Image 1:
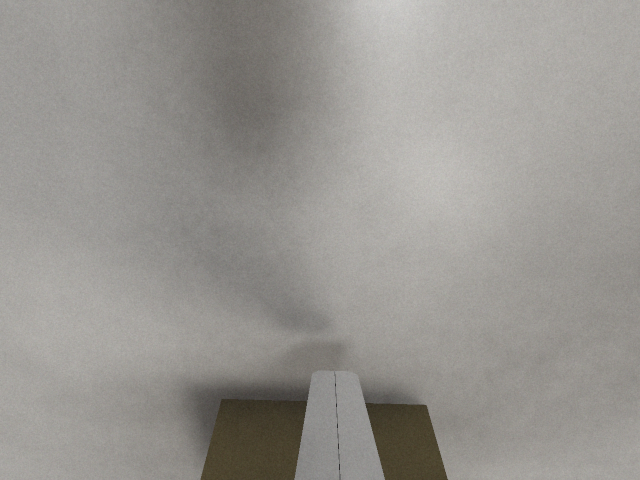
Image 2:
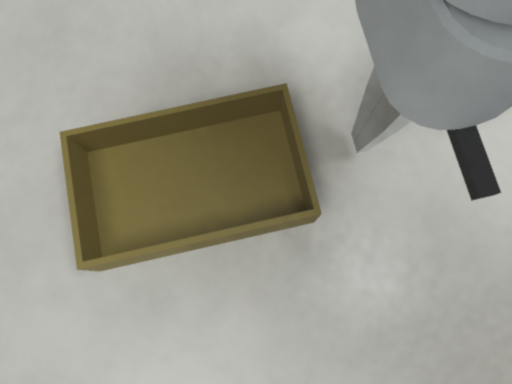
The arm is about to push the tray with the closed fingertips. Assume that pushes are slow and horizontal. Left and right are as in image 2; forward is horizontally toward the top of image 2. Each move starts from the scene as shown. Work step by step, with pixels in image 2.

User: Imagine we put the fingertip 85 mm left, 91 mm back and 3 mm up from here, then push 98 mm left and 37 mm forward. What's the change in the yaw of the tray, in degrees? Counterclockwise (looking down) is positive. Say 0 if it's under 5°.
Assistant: Center of mass: [193, 181]
Path: [234, 275] to [88, 219]
Looking along the push, its line passes 50 mm left of the center of mass.
Pushing on the left turns it clockwise.
Answer: -21

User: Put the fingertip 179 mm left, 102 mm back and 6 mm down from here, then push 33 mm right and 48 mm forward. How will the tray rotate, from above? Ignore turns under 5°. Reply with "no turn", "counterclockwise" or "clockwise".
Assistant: Center of mass: [193, 181]
Path: [93, 292] to [147, 220]
Looking along the push, its line passes 10 mm left of the center of mass.
Pushing on the left turns it clockwise.
Answer: clockwise

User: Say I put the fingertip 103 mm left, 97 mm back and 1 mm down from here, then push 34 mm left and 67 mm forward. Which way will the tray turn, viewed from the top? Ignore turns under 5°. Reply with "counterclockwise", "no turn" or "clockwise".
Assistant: Center of mass: [193, 181]
Path: [207, 285] to [161, 185]
Looking along the push, its line passes 21 mm left of the center of mass.
Pushing on the left turns it clockwise.
Answer: clockwise
